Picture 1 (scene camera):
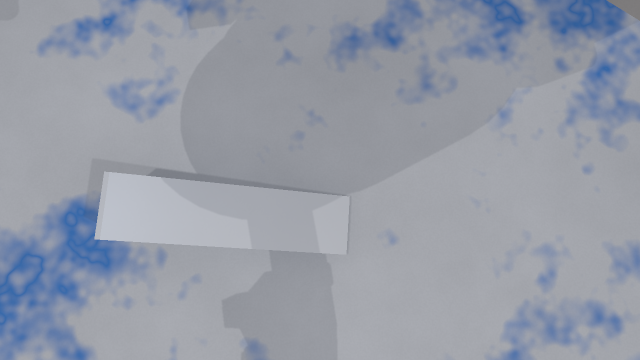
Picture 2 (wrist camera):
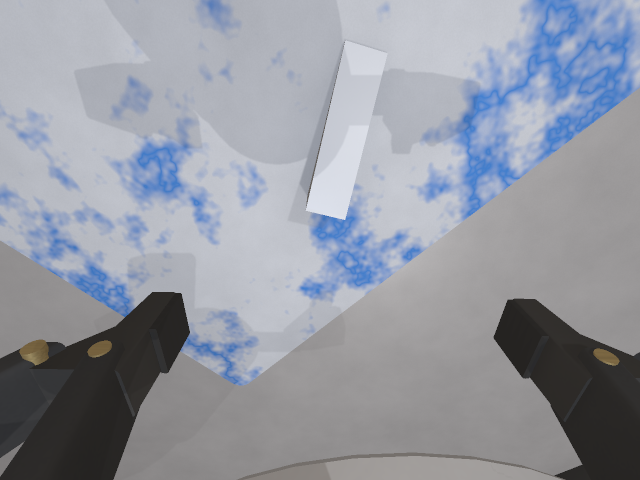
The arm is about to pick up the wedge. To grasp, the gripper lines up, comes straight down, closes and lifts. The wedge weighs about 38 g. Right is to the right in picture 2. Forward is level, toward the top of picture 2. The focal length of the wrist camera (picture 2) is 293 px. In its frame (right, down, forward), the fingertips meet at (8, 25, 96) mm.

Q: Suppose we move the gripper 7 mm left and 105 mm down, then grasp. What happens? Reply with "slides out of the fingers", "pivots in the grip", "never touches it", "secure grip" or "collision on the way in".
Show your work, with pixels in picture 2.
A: Open fingertips: (242, 206) and (400, 210)
Their height above the table: 22 mm
Way in: clear.
The fingers overlap it by 9 mm from their tips.
Width at the pads: 27 mm
Once gripped, the pads press on it about 10° from head-on.
Weight: about 38 g
Center of mass: (338, 154), 32 mm horizontally from the middle of where it's gripped
The pads can hold that.
Answer: secure grip

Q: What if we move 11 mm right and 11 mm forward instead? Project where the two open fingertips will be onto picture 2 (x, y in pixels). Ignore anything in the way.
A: (215, 285) and (543, 291)

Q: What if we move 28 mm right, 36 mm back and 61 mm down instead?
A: (292, 291) and (472, 295)

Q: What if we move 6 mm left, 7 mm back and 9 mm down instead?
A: (183, 312) and (465, 317)

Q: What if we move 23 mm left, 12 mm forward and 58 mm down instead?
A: (183, 214) and (393, 218)
